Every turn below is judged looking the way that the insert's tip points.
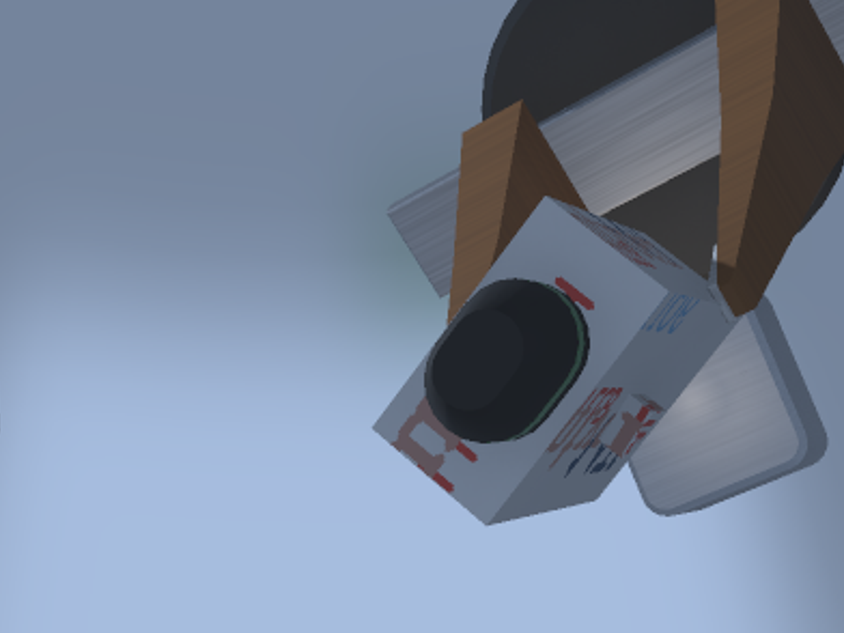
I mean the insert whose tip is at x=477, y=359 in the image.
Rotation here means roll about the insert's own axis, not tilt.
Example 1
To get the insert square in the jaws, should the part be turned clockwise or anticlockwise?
anticlockwise
